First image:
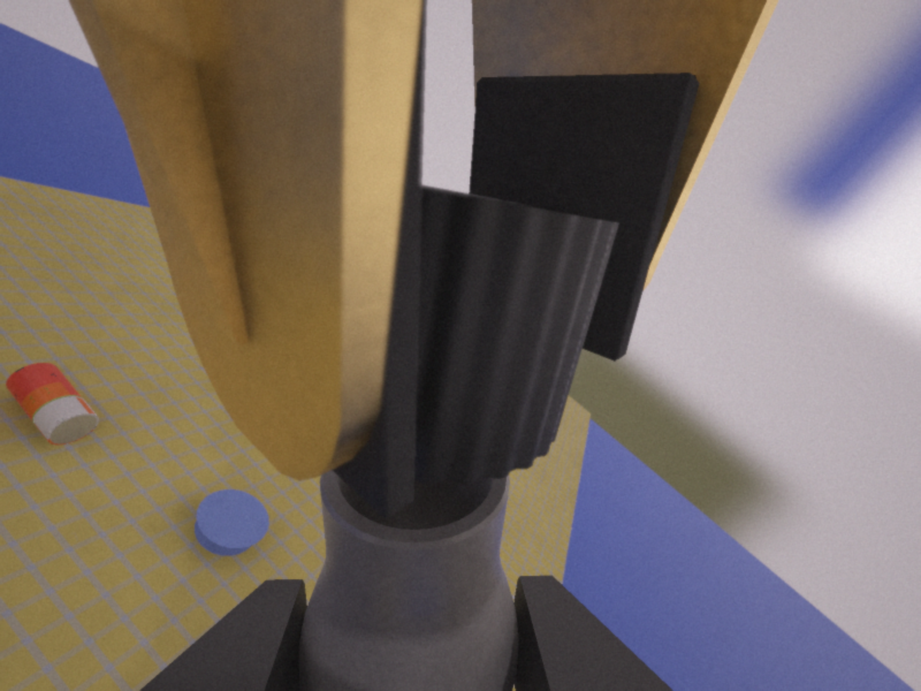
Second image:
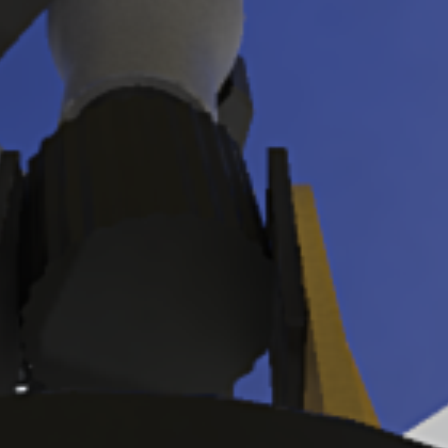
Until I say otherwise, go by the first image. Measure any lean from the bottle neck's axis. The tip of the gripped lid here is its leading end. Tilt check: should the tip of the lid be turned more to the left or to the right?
right
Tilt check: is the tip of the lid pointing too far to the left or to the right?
left
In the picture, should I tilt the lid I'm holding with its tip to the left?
No
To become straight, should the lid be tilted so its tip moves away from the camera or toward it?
It should be tilted so its tip moves away from the camera.
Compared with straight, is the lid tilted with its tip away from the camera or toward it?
It's tilted with its tip toward the camera.
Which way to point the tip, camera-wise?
Away from the camera.
